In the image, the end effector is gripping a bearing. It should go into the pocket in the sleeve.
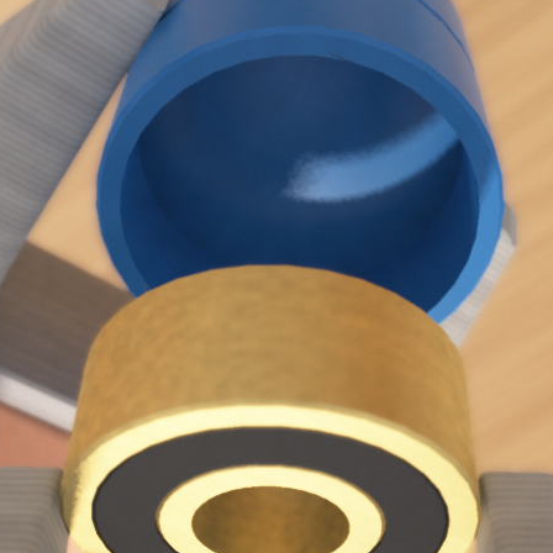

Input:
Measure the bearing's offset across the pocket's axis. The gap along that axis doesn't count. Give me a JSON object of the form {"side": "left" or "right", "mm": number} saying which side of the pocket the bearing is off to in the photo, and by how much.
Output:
{"side": "left", "mm": 1.3}
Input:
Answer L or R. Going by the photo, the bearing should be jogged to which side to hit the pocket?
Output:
R
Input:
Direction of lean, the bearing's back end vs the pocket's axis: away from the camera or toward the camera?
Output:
Away
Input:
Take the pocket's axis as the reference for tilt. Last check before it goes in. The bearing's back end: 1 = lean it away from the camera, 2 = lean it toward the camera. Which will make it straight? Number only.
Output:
2
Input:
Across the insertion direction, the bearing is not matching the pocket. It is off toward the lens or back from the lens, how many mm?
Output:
Back from the lens, 6.3 mm.
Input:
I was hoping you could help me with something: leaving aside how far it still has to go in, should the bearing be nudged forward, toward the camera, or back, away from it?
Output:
forward
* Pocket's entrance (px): (299, 224)
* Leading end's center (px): (276, 398)
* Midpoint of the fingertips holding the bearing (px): (272, 485)
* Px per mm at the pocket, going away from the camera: 10.7
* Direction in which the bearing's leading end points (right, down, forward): [0.01, -0.77, 0.64]
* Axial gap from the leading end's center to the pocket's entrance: 13.1 mm
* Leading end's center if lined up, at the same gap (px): (296, 333)
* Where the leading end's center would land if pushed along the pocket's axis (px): (281, 287)
